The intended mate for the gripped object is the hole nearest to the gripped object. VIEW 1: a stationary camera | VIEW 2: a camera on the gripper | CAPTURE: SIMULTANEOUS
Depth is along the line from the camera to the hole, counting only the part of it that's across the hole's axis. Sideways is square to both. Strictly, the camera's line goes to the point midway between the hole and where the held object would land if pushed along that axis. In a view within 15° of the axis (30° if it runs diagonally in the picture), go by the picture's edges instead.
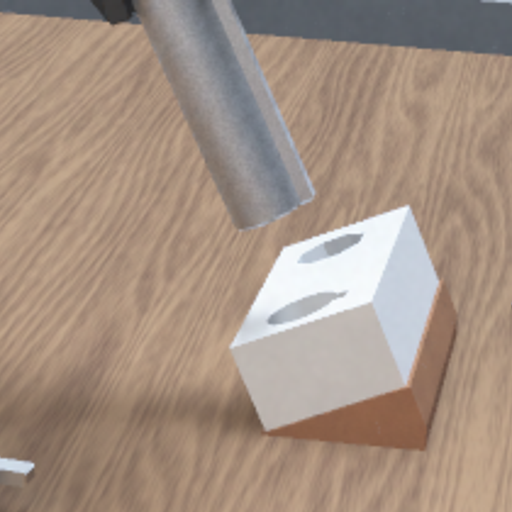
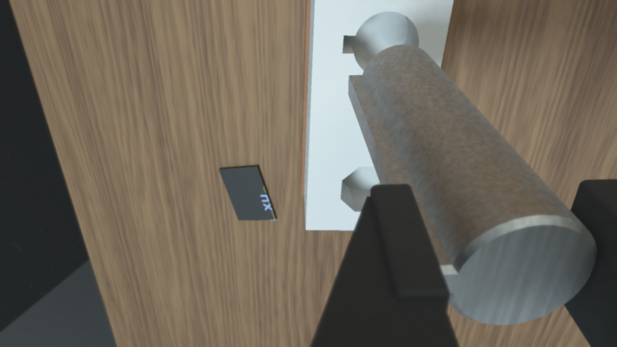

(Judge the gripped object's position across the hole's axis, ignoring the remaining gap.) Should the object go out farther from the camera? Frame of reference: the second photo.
No
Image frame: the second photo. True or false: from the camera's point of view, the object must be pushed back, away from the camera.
False
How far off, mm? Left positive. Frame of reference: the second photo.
2 mm
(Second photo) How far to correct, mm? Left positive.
-2 mm
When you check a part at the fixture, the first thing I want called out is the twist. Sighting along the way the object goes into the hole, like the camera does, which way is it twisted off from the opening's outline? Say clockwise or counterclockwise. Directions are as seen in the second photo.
counterclockwise
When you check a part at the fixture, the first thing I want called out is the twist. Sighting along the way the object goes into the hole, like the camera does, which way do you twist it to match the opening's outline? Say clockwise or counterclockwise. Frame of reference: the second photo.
clockwise
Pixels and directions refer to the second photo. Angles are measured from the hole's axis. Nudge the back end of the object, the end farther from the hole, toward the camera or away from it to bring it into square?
Toward the camera
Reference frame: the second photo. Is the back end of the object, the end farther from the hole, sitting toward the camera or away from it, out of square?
Away from it
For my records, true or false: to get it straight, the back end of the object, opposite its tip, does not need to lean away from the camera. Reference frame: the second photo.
True
